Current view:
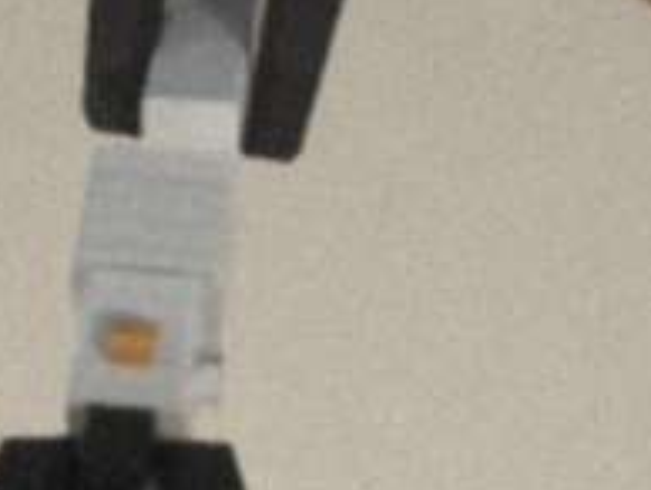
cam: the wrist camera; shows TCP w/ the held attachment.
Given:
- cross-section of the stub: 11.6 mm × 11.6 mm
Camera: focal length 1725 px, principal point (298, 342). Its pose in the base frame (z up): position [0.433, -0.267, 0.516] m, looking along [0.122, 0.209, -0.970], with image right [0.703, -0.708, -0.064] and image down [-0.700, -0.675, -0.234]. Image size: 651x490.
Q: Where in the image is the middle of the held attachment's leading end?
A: (167, 192)

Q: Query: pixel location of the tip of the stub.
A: (190, 141)

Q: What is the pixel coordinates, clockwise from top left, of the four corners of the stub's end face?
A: (142, 95), (240, 104), (236, 186), (141, 178)

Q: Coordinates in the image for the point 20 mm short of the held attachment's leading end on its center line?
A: (143, 340)

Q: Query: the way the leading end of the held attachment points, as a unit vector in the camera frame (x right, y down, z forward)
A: [0.08, -0.83, 0.55]

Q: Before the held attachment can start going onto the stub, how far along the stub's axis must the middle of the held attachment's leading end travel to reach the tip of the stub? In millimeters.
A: 15.1 mm

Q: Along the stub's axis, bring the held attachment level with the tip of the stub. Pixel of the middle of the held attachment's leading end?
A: (180, 122)

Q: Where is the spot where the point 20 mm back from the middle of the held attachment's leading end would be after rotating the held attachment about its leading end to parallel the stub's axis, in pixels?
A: (145, 299)

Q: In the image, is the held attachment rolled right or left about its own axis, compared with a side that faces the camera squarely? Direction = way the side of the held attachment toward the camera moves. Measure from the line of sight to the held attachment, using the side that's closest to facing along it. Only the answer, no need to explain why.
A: left

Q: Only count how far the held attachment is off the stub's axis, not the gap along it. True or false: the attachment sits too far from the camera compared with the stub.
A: False

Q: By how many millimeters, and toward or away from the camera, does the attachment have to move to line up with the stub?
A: 2.3 mm away from the camera.

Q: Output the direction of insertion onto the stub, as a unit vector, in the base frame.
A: [0.56, 0.55, -0.62]

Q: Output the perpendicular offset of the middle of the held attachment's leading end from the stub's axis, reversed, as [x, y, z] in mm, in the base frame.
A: [-0.6, -1.8, -2.1]

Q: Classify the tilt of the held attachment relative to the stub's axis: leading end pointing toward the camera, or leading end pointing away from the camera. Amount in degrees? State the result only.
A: toward, 18 deg

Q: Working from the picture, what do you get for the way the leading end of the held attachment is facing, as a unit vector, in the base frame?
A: [0.71, 0.62, -0.34]
